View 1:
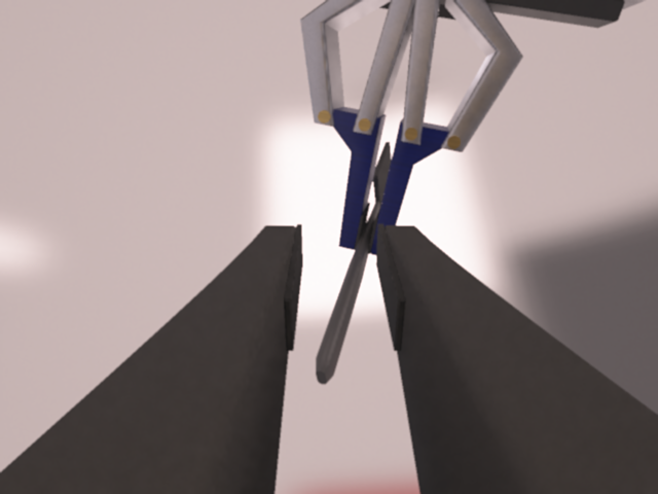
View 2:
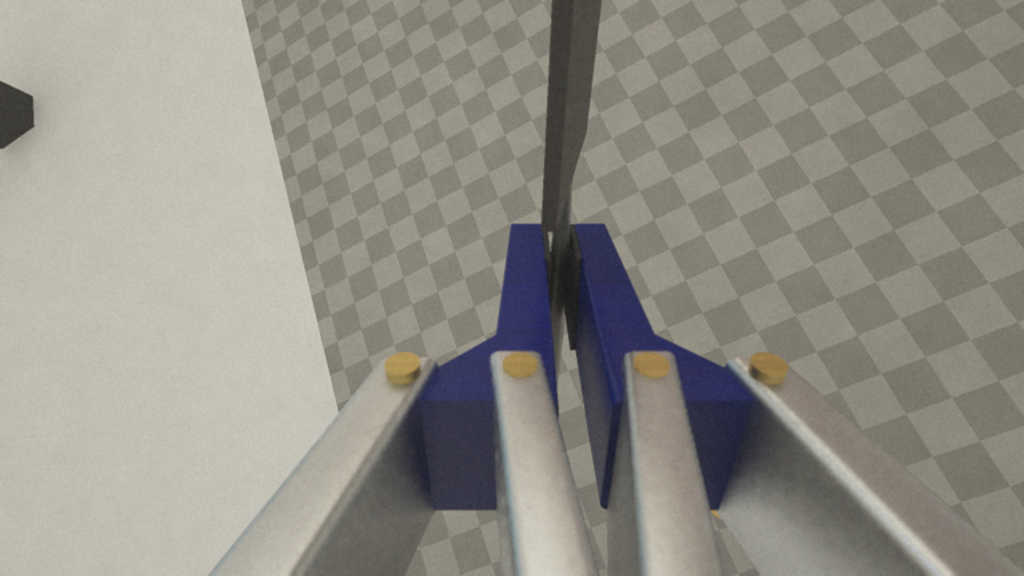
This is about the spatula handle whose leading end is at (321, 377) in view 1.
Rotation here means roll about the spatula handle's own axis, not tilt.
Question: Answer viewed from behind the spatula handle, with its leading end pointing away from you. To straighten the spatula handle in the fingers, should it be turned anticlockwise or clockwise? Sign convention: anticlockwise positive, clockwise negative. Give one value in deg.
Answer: +14.5
